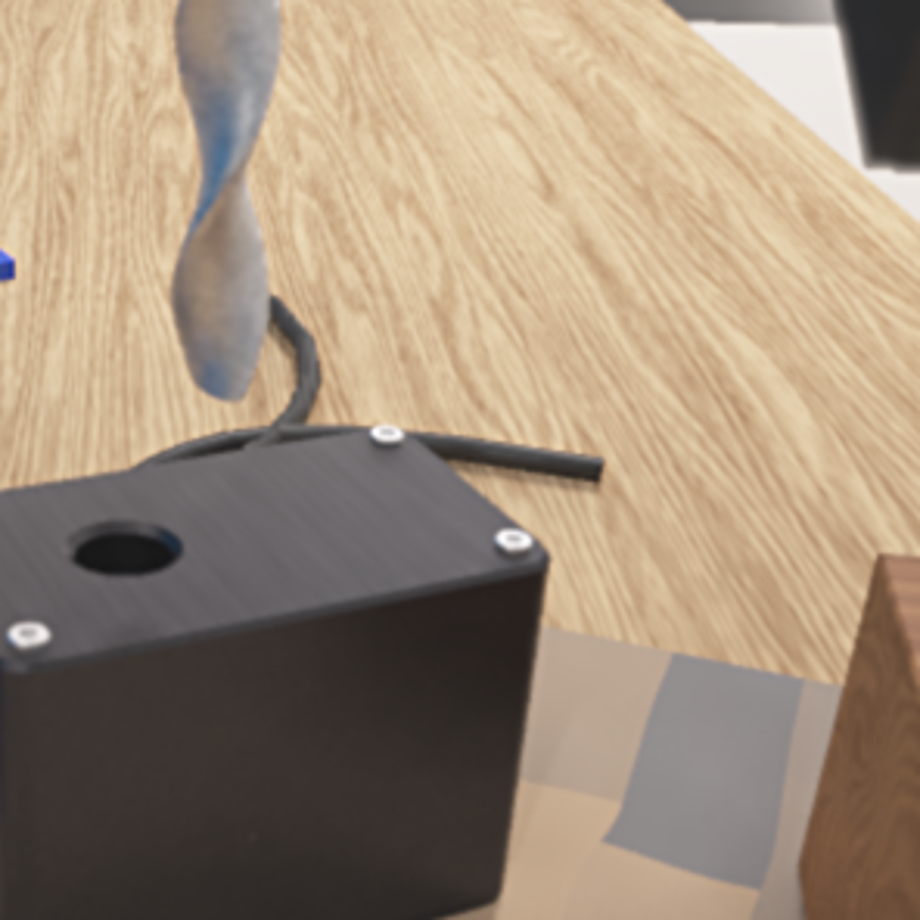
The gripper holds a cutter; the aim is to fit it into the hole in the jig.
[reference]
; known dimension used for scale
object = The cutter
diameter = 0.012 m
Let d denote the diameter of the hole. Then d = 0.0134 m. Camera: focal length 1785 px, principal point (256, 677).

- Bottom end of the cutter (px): (217, 384)
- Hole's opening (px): (124, 547)
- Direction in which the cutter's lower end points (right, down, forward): [-0.04, 0.84, 0.54]
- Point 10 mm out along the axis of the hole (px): (123, 479)
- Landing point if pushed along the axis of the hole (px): (211, 569)

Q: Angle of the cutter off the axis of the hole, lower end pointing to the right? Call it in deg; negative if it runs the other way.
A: 0

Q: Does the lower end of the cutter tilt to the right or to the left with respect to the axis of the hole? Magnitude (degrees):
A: 0°

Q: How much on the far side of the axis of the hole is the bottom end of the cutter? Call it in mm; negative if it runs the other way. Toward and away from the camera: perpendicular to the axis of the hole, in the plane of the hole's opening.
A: -5

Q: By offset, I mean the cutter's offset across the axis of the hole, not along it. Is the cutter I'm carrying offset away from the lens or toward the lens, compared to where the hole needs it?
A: It's offset toward the lens.
